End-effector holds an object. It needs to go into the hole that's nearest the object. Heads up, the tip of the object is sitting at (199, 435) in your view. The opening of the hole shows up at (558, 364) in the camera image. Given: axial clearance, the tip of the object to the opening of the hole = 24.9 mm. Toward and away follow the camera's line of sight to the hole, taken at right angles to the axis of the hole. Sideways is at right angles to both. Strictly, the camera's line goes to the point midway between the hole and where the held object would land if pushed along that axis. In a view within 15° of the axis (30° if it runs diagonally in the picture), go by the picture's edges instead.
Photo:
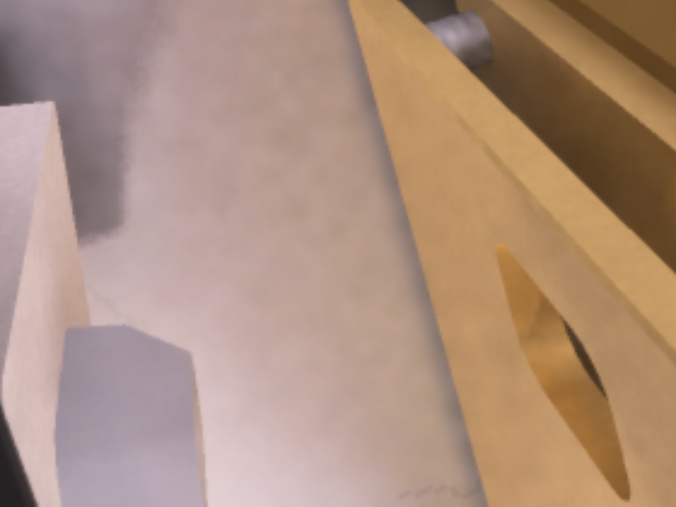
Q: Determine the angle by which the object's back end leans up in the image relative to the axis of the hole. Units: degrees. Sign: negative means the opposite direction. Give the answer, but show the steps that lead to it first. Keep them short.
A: Tip at (199, 435)
10 mm back along its center line: (66, 443)
If it were straight, that would be at (71, 473)
The difference has a component of 30.2 px up in the image
At about 14.27 px/mm, that's 30.2 / 14.27 = 2.1 mm
Its back end leans asin(2.1 / 10) = 12° that way, so its tip points down in the image
Answer: 12
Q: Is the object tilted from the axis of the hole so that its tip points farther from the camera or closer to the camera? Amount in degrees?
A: Closer, 1 deg
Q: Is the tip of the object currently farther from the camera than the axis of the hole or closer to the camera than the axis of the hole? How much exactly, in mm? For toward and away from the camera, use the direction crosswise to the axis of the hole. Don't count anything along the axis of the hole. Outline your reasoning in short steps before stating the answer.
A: Tip at (199, 435), hole at (558, 364)
Gap along the axis ≈ 24.9 mm
Pushed straight in, it lands at (526, 340)
Its miss has a component of 20.5 px farther from the camera
Scale that way ≈ 3.0 px/mm
Offset = 20.5 / 3.0 = 6.8 mm
Answer: Farther, 6.8 mm
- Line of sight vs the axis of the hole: 78 deg
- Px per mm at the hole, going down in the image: 16.2
